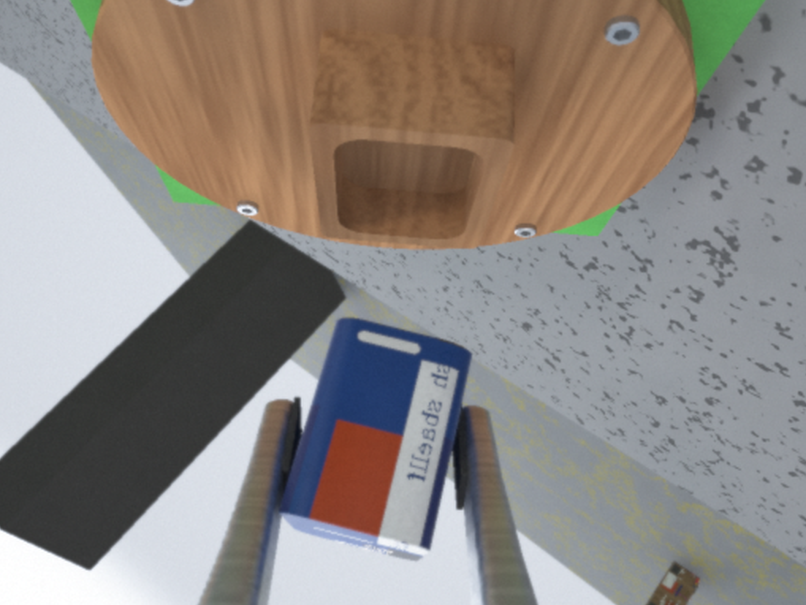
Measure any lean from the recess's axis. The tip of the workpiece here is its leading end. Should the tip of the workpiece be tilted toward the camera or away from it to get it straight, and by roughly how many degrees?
Toward the camera, 2°
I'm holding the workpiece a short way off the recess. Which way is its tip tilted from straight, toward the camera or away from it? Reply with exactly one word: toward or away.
away
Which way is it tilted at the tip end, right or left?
right
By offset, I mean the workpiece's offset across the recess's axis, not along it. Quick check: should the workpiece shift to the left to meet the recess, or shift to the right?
It should shift to the left.
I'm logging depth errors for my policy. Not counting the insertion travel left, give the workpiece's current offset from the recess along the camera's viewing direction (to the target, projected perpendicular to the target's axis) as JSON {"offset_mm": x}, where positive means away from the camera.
{"offset_mm": 10.1}
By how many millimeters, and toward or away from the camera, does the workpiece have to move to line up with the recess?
10.1 mm toward the camera.
